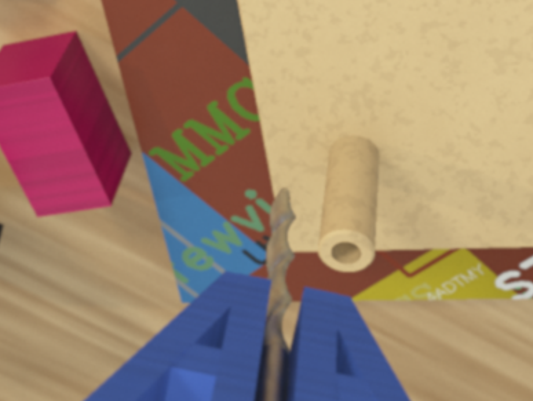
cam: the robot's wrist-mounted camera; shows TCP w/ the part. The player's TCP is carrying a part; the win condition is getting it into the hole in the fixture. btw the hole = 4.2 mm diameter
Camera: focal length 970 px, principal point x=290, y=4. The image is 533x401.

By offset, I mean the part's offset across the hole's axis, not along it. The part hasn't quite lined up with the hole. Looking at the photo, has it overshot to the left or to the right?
It has overshot to the left.

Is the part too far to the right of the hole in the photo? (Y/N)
N

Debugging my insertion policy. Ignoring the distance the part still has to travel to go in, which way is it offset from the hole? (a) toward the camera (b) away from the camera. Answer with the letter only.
a

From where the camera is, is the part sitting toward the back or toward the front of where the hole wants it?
front

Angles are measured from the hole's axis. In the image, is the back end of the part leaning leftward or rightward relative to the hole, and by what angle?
Rightward, 3°

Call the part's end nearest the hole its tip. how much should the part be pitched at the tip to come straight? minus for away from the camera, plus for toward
+11°

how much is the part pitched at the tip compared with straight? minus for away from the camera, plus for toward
-11°

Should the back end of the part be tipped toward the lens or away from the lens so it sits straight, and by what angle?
Away from the lens, 11°
